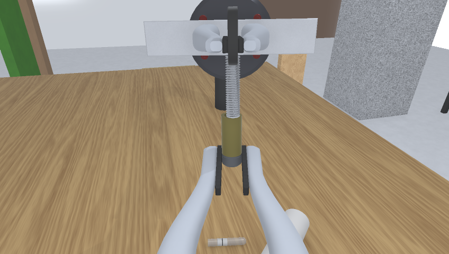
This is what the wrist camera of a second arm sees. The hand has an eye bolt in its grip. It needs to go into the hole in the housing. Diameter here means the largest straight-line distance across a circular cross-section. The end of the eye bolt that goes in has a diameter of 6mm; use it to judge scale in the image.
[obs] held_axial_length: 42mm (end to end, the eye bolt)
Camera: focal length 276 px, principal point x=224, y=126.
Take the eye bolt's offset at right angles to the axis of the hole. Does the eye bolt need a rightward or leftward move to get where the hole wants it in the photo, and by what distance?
Leftward, 0.7 mm

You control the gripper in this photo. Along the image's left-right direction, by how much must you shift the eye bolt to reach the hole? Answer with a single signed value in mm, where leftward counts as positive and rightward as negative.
+0.7 mm

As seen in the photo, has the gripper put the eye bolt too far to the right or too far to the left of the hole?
It has put it too far to the right.

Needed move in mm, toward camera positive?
-5.3 mm
